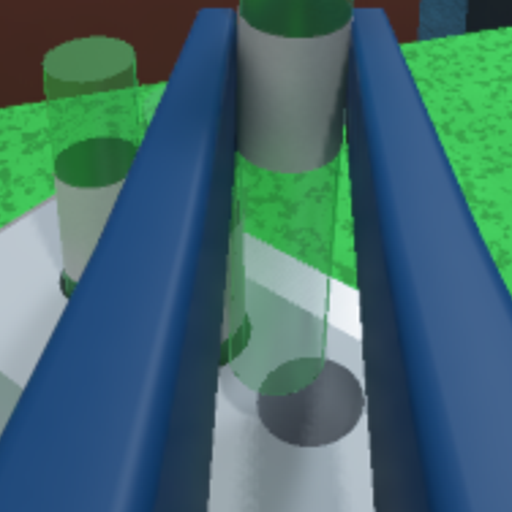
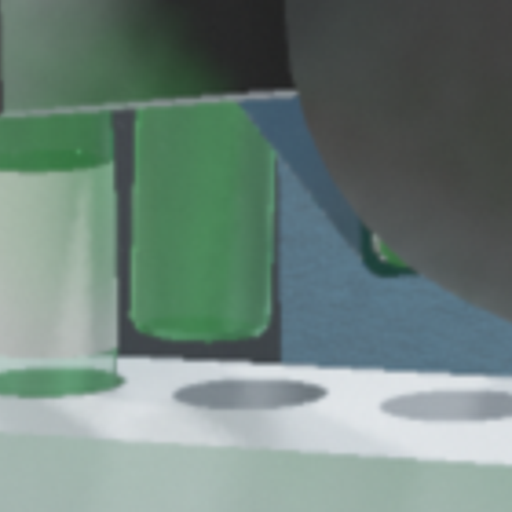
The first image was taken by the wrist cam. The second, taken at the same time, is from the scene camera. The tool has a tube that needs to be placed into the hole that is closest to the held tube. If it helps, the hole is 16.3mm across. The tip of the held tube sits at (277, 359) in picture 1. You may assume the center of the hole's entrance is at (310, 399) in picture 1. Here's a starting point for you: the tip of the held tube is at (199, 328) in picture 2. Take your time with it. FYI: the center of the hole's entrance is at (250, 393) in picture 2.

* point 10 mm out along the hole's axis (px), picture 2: (248, 299)
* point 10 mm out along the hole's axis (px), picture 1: (311, 349)

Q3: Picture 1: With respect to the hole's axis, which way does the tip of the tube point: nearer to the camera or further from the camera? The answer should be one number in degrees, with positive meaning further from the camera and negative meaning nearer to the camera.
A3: 1
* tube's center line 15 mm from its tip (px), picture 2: (204, 185)
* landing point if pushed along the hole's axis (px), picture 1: (277, 395)

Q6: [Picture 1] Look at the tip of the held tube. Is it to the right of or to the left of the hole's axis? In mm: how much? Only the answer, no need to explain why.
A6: 5 mm left
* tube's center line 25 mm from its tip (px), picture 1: (284, 225)
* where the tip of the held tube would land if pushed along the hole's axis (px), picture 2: (200, 395)

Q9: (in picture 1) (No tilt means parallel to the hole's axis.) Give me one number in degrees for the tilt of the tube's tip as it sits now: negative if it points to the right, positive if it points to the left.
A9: +3°

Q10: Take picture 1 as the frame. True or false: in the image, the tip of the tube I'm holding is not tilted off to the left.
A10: False
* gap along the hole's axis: 7 mm
